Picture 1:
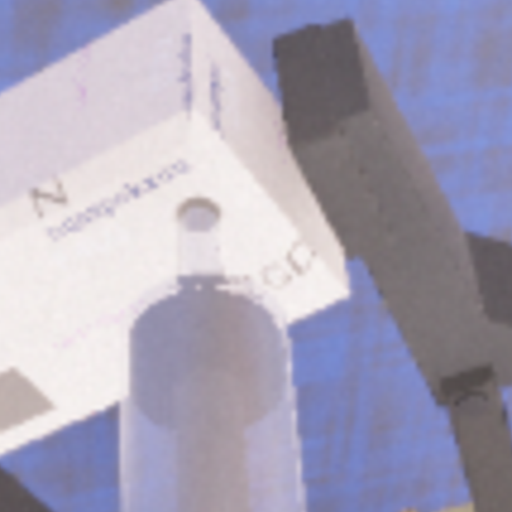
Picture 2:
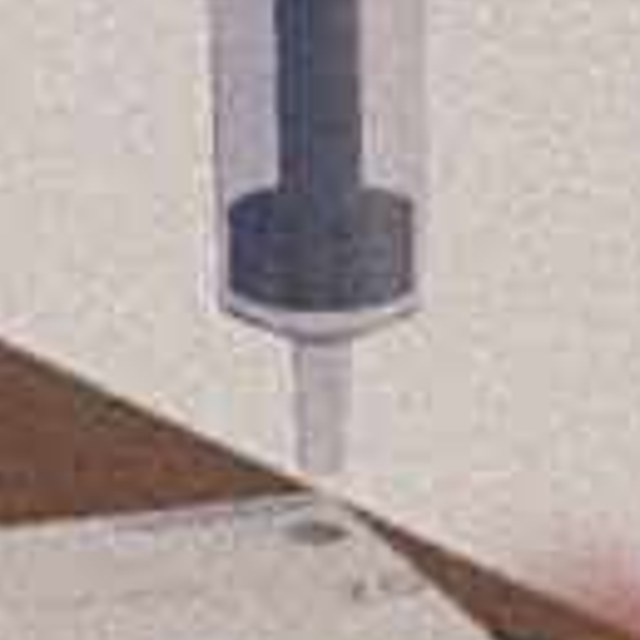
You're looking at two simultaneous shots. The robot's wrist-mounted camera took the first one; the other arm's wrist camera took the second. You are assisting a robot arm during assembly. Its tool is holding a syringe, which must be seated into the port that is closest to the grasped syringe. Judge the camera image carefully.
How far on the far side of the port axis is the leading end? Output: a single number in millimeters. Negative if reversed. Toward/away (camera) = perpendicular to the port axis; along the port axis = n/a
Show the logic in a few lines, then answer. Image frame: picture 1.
Picture 1: leading end at (198, 220), port at (198, 214)
Picture 2: leading end at (322, 467), port at (314, 532)
Let g be the gap along the axis, d the offset away from picture 1's camera, and s the offset to the right in picture 1
s ≈ 0.0 mm
In picture 1 it looks 0.6 mm out along the axis: 0.67 g + 0.74 d = 0.6
In picture 2 it looks 5.1 mm out along the axis: 0.93 g - 0.35 d - 0.07 s = 5.1
Solving: g = 4.3 mm, d = -3.1 mm
Final answer: -3.1
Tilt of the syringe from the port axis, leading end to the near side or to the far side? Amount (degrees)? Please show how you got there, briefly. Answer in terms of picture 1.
If it were straight, the syringe would be seen about 42° from end-on
It's seen about 47° from end-on
Its back end leans 47 - 42 = 5° to the far side, so its leading end points to the near side
Final answer: Near side, 5 degrees
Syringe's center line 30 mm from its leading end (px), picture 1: (211, 475)
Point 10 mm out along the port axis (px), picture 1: (201, 283)
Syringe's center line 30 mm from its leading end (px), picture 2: (318, 81)
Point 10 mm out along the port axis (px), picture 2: (315, 407)
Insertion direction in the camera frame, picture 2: [0.04, 0.98, 0.17]
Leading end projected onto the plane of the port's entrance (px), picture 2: (321, 519)
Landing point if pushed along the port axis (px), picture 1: (197, 192)
